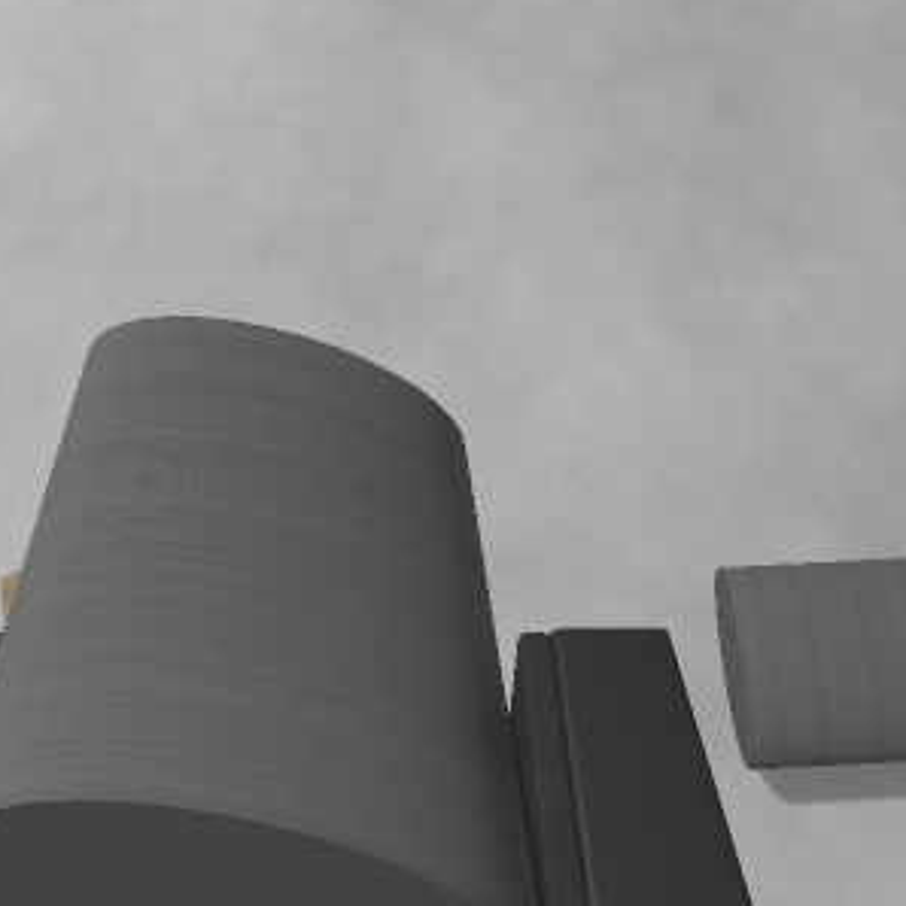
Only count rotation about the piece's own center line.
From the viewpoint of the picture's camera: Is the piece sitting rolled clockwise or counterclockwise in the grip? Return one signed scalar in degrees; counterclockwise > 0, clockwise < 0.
-18.1

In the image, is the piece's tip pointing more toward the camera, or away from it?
away
